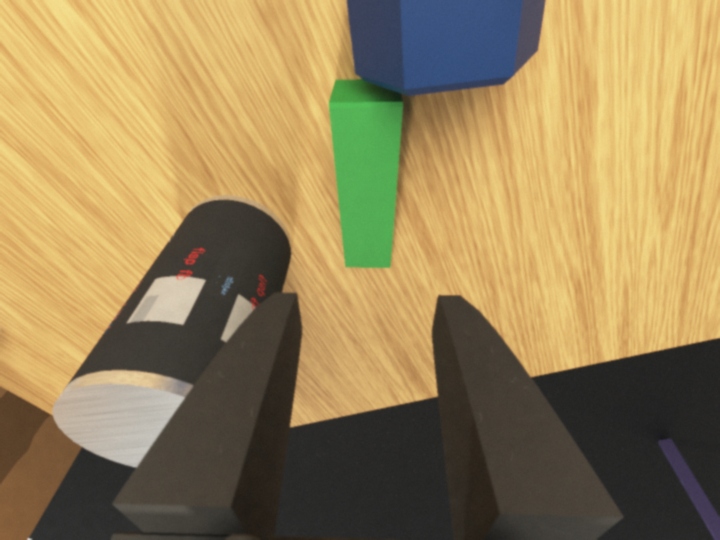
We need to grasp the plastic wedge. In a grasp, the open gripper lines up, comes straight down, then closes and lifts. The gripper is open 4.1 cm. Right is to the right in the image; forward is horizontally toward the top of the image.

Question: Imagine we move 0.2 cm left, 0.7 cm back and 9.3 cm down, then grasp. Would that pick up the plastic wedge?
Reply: Yes.

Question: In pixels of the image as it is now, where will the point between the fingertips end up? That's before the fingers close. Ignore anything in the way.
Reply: (364, 188)

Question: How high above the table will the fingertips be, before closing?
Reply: 1.6 cm
